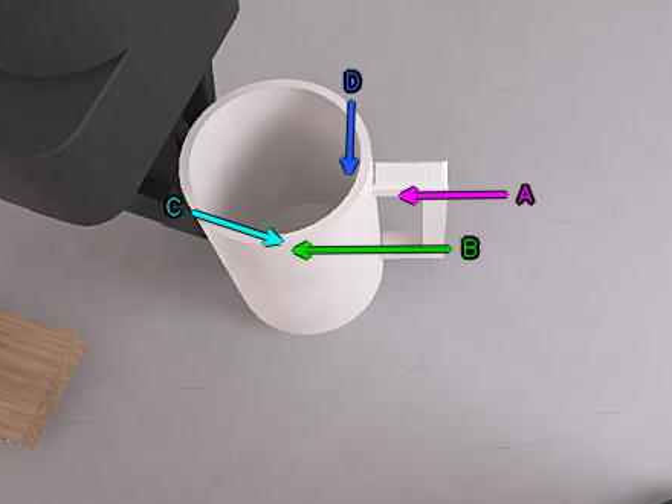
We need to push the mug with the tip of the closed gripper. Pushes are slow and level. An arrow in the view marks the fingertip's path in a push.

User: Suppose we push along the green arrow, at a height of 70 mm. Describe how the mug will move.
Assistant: It slides, and turns clockwise by about 30° (seen from above).
